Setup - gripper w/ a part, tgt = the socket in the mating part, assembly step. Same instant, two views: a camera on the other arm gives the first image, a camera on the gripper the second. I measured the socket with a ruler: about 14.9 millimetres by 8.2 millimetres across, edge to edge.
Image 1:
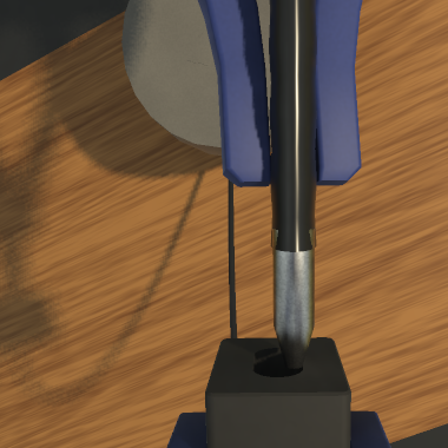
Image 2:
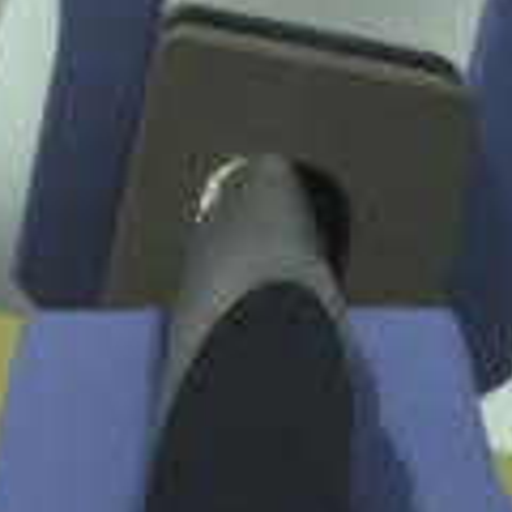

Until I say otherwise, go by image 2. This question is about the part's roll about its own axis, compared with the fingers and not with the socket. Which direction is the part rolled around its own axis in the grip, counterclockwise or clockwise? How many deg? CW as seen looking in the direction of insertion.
clockwise, 13 degrees
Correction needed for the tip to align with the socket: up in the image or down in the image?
down
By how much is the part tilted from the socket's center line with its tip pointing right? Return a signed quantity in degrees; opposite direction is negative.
0
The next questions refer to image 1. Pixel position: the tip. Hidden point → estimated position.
[294, 362]
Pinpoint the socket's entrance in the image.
[277, 361]
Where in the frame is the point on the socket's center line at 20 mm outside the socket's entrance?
[276, 242]
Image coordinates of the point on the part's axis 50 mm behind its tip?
[292, 42]
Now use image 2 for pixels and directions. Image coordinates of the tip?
[241, 250]
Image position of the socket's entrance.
[279, 277]
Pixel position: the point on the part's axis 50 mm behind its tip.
[244, 409]
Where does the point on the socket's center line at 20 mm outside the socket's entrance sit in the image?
[286, 328]
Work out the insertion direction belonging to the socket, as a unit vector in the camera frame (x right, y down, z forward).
[0.01, 0.11, 0.99]
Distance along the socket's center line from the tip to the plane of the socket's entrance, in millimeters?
0 mm
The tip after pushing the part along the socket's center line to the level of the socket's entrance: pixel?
[241, 250]
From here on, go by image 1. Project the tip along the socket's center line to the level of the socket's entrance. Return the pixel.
[294, 363]
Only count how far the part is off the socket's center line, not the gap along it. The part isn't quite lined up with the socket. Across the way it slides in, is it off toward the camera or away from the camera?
toward
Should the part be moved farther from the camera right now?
Yes
